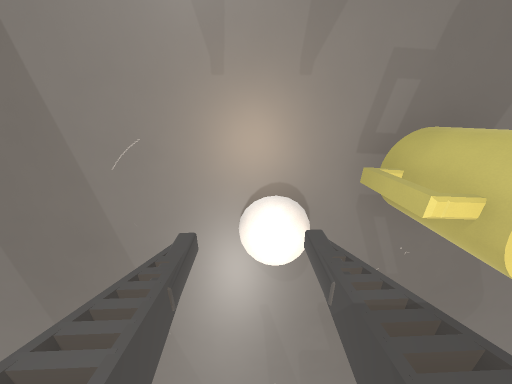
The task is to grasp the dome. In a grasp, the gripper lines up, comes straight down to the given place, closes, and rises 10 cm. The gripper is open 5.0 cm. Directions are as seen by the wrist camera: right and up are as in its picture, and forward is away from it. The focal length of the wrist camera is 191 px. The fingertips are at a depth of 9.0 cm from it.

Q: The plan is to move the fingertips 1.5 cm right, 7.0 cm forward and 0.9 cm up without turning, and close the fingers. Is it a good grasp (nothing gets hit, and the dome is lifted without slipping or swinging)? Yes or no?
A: No

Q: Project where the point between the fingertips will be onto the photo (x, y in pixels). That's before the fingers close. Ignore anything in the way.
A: (271, 208)

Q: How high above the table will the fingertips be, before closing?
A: 1.7 cm

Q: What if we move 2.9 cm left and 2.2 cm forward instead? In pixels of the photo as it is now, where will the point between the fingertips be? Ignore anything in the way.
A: (202, 230)

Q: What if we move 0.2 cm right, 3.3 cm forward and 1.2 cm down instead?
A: (255, 246)

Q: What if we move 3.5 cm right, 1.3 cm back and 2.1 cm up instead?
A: (337, 195)
